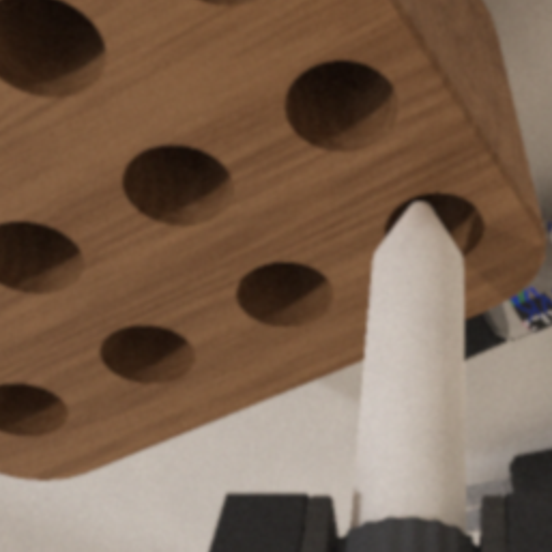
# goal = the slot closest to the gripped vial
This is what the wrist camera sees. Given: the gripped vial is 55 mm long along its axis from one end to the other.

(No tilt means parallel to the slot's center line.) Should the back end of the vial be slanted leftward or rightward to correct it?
It should be slanted rightward.

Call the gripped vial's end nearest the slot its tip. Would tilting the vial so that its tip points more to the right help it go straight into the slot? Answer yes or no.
no

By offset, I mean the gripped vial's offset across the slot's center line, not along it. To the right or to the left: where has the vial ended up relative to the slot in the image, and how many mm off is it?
To the left, 1.6 mm

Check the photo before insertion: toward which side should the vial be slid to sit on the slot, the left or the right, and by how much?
The right, 1.6 mm

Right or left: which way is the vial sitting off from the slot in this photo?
left

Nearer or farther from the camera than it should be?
nearer

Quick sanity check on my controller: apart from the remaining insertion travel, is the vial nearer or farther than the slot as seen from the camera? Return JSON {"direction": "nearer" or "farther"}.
{"direction": "nearer"}

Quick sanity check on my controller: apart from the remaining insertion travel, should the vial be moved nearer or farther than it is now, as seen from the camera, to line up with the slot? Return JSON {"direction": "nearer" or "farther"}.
{"direction": "farther"}
